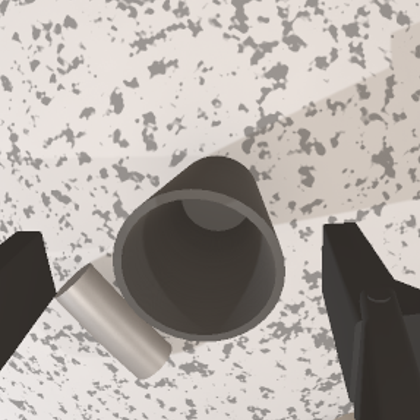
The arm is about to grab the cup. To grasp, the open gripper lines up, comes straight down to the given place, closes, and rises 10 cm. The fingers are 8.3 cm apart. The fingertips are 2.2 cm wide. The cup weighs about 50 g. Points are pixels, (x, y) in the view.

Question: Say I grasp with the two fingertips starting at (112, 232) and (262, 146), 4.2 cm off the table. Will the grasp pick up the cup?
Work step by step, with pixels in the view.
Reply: Way in: clear.
The fingers overlap it by 4.5 cm from their tips.
Width at the pads: 6.1 cm
Once gripped, the pads press on it about 20° from head-on.
Weight: about 50 g
Center of mass: (209, 225), 2.1 cm horizontally from the middle of where it's gripped
The pads can hold that.
Answer: Yes.
